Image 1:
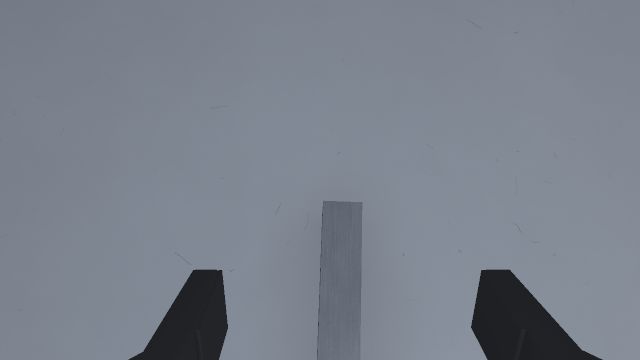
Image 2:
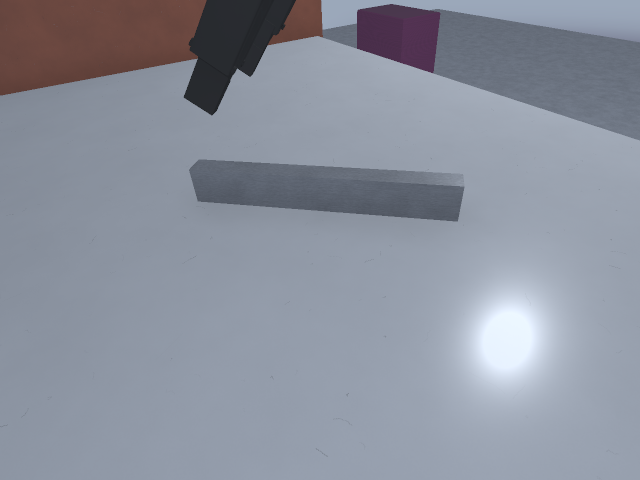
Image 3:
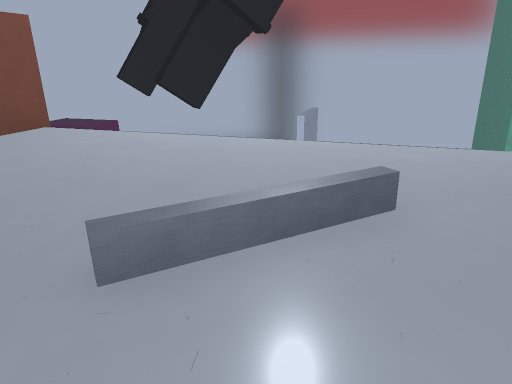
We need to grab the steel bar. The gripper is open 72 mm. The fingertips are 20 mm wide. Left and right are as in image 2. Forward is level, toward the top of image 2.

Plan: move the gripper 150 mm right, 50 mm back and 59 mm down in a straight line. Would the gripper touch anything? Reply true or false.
false
